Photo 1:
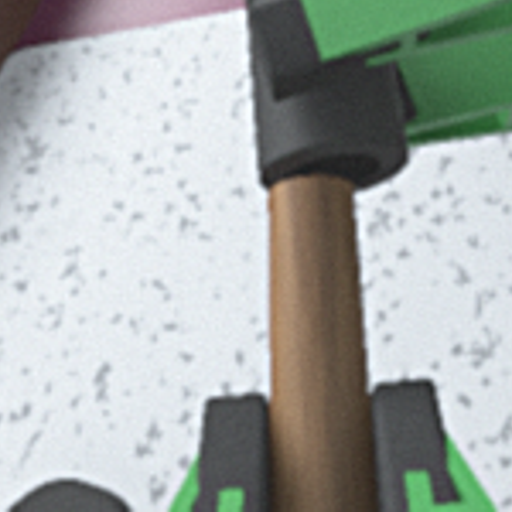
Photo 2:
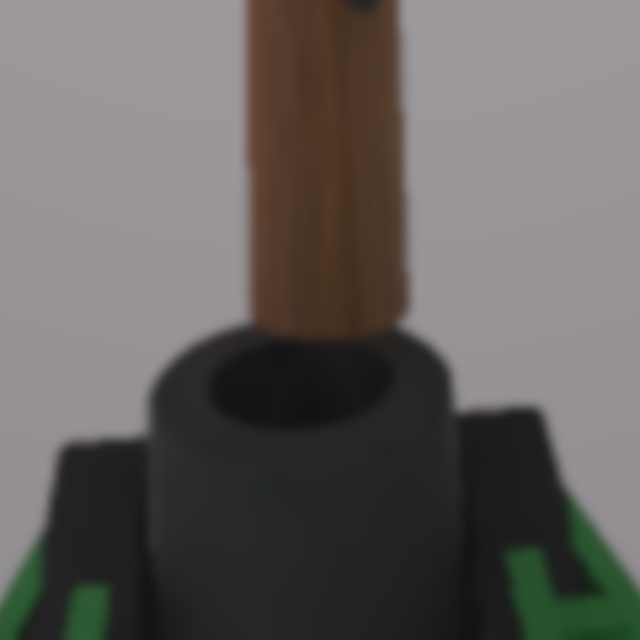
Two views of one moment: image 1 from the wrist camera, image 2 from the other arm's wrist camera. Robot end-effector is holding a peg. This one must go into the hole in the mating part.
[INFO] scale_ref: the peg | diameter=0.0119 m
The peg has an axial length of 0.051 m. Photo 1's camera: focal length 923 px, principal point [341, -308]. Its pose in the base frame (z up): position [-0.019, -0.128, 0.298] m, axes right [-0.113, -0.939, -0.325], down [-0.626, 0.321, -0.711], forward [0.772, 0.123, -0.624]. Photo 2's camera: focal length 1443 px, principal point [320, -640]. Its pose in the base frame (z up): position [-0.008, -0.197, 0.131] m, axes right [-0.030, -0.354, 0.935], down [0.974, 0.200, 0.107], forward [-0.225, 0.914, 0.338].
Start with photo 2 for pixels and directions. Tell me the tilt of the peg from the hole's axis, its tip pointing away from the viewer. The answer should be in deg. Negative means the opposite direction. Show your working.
Tip at [329, 307]
10 mm back along its center line: [326, 155]
If it were straight, that would be at [321, 158]
The difference has a component of 3.2 px away from the viewer
At about 4.65 px/mm, that's 3.2 / 4.65 = 0.7 mm
Its back end leans asin(0.7 / 10) = 4° that way, so its tip points toward the viewer
=> -4

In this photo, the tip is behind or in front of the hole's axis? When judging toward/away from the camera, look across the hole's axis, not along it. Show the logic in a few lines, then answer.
Photo 2: tip at [329, 307], hole at [300, 380]
Photo 1: tip at [311, 194], hole at [335, 172]
Let g be the gap along the axis, d the offset away from photo 2's camera, and s the offset to the right in photo 2
s ≈ 2.3 mm
In photo 2 it looks 4.2 mm out along the axis: 0.91 g + 0.41 d = 4.2
In photo 1 it looks -3.5 mm across the axis (right is positive): -1.0 d + 0.06 s = -3.5
Solving: g = 3.0 mm, d = 3.6 mm
=> Behind
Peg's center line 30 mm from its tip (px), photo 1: [324, 485]
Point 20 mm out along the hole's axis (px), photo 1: [357, 344]
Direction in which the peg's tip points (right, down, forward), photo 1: [-0.07, -0.67, 0.74]
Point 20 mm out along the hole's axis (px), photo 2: [286, 72]
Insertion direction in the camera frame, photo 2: [0.05, 0.98, -0.19]
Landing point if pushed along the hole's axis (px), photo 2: [331, 352]
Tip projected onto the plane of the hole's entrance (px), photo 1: [308, 170]

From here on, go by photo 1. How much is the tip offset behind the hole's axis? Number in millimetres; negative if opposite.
-2.4

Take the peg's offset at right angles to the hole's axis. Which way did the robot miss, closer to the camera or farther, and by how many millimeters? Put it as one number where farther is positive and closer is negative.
-2.4 mm
